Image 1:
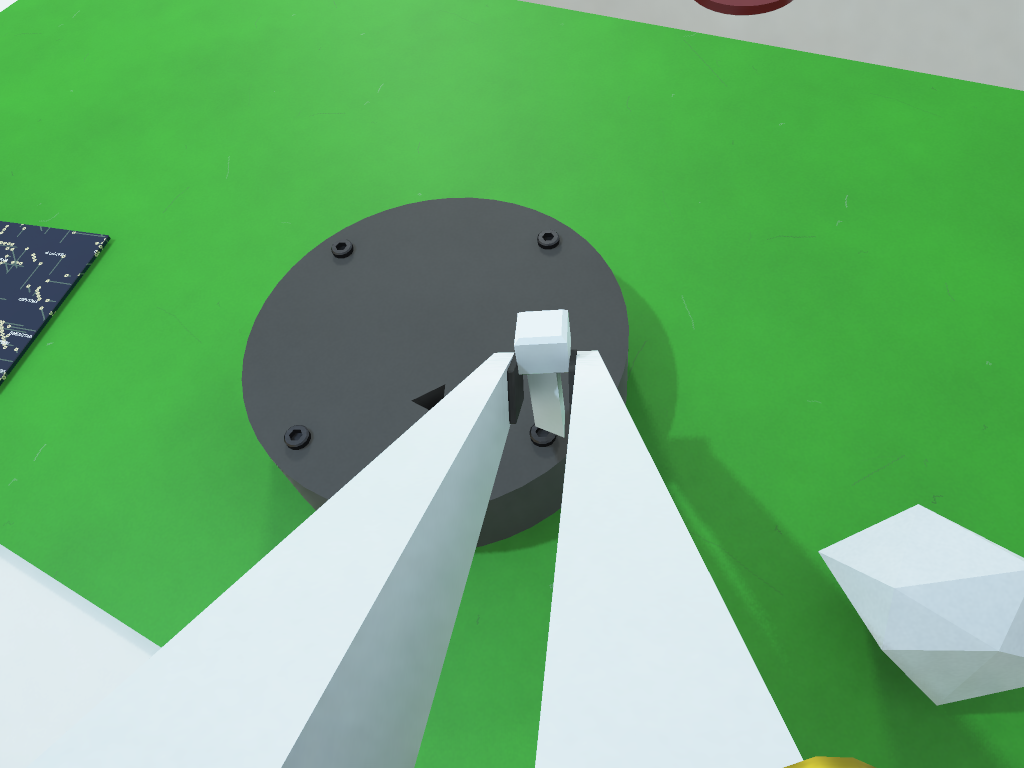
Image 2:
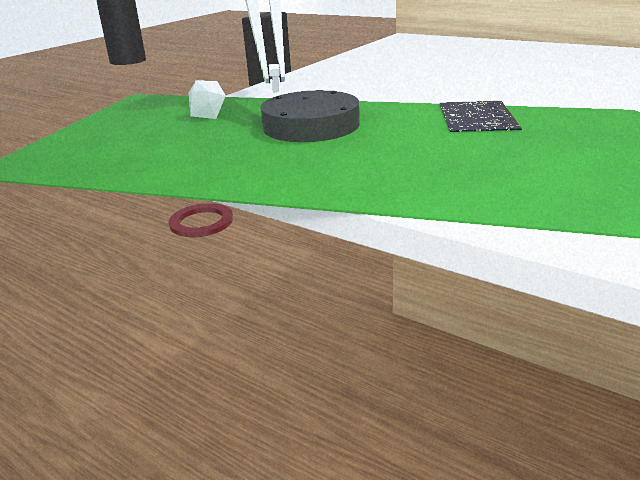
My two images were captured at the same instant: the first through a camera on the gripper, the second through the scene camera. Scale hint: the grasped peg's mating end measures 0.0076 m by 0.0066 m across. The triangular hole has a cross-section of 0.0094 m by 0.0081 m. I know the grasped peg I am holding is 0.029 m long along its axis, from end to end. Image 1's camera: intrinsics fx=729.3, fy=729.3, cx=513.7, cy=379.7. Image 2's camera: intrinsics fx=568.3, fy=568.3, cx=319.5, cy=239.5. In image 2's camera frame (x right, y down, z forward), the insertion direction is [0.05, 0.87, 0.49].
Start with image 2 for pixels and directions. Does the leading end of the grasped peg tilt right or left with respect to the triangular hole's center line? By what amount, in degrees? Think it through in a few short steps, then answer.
Leading end at x=275, y=92
20 mm back along its center line: x=274, y=74
If it were straight, that would be at x=273, y=72
The difference has a component of 1.0 px right
At about 0.96 px/mm, that's 1.0 / 0.96 = 1.0 mm
Its tail end leans asin(1.0 / 20) = 3° that way, so its leading end points left
Answer: 3 degrees left
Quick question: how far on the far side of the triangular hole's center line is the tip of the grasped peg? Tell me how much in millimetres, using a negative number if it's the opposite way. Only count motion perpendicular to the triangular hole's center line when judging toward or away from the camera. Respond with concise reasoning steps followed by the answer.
Image 2: leading end at x=275, y=92, triangular hole at x=305, y=98
Image 1: leading end at x=555, y=427, triangular hole at x=432, y=400
Let g be the gap along the axis, d the offset away from image 2's camera, and s the offset to the right in image 2
s ≈ -31.4 mm
In image 2 it looks 8.5 mm out along the axis: 0.96 g + 0.26 d + 0.01 s = 8.5
In image 1 it looks -15.3 mm out along the axis: 0.57 g - 0.73 d + 0.39 s = -15.3
Solving: g = 6.6 mm, d = 9.4 mm
Answer: +9.4
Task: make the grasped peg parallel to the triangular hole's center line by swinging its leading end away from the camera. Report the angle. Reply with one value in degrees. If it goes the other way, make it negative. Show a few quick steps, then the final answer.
If it were straight, the grasped peg would be seen about 75° from end-on
It's seen about 62° from end-on
Its tail end leans 75 - 62 = 13° toward the camera, so its leading end points away from the camera
Answer: -13
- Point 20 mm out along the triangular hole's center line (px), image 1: x=414, y=352
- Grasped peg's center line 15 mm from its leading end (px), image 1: x=548, y=377
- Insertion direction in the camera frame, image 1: [0.11, 0.55, 0.83]
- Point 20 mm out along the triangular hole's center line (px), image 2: x=303, y=79
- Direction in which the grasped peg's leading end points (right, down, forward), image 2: [-0.02, 0.73, 0.68]
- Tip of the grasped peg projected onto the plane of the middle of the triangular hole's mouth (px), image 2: x=275, y=98
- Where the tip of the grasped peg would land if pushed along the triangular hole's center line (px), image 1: x=556, y=441
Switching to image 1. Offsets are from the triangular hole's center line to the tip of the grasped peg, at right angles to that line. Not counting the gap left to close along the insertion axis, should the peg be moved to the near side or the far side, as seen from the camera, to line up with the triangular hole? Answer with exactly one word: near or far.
far
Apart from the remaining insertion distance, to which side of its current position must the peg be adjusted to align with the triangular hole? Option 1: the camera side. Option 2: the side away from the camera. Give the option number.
2
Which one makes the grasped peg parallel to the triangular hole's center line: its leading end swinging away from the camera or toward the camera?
Away
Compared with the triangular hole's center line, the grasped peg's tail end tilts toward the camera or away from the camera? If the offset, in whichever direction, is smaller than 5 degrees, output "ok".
Away
